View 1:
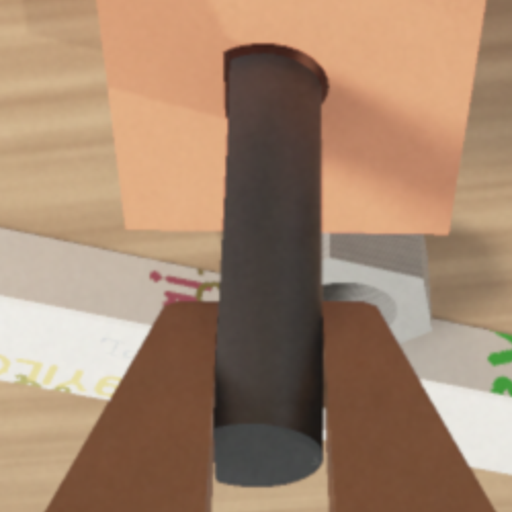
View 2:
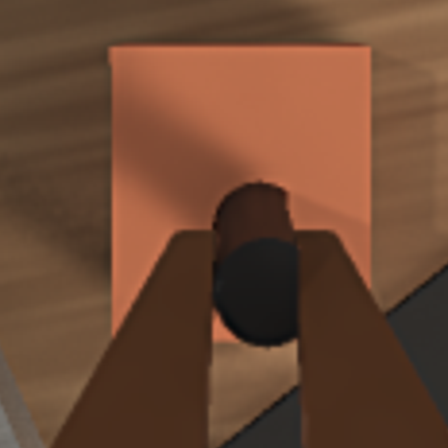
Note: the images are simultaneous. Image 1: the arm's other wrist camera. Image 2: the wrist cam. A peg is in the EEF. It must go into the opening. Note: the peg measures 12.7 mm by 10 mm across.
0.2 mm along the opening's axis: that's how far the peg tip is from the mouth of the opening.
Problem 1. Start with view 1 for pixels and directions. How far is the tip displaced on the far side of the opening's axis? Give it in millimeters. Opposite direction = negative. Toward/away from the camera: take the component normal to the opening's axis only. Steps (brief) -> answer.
Tip at (264, 91), opening at (264, 86)
Gap along the axis ≈ 0.2 mm
Pushed straight in, it lands at (264, 90)
Its miss has a component of 4.5 px to the far side
Scale that way ≈ 5.83 px/mm
Offset = 4.5 / 5.83 = 0.8 mm
Answer: 0.8

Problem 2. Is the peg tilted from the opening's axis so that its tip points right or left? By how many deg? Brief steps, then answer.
Tip at (264, 91)
30 mm back along its center line: (257, 328)
If it were straight, that would be at (257, 328)
The difference has a component of 0.2 px left
At about 10.29 px/mm, that's 0.2 / 10.29 = 0.0 mm
Its rear end leans asin(0.0 / 30) = 0° that way
Answer: 0°

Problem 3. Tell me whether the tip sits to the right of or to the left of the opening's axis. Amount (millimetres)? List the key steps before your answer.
Tip at (264, 91), opening at (264, 86)
Gap along the axis ≈ 0.2 mm
Pushed straight in, it lands at (264, 90)
Its miss has a component of 0.1 px right
Scale that way ≈ 9.04 px/mm
Offset = 0.1 / 9.04 = 0.0 mm
Answer: 0.0 mm
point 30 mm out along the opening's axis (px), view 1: (257, 322)
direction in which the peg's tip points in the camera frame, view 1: [0.02, -0.75, 0.66]
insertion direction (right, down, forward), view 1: [0.02, -0.75, 0.66]
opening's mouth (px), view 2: (259, 228)
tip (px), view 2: (259, 223)
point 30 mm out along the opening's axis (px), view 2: (264, 272)
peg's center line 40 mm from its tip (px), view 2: (266, 285)
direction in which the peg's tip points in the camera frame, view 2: [-0.02, -0.02, 1.00]
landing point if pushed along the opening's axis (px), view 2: (259, 223)
